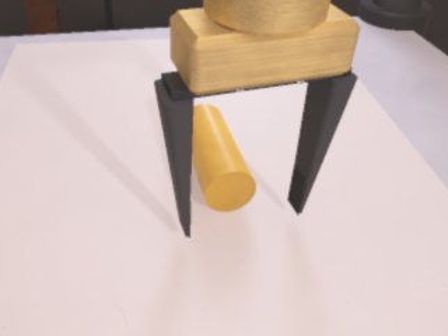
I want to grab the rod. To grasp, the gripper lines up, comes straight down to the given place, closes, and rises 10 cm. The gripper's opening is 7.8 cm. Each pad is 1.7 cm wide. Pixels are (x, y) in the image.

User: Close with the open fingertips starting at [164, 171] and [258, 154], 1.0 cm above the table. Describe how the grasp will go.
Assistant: It's held firmly, and lifts cleanly.
